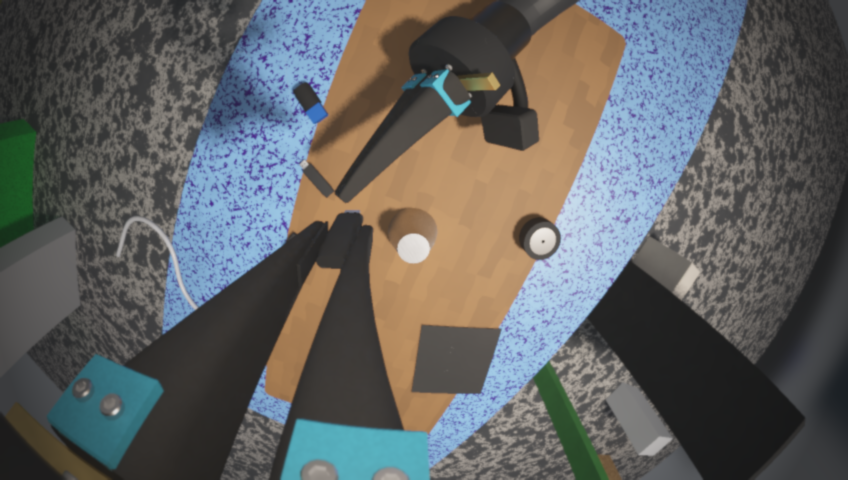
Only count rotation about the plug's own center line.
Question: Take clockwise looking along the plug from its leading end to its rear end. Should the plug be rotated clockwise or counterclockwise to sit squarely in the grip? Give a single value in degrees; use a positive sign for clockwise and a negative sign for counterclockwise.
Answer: -6
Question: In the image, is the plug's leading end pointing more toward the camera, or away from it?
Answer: away
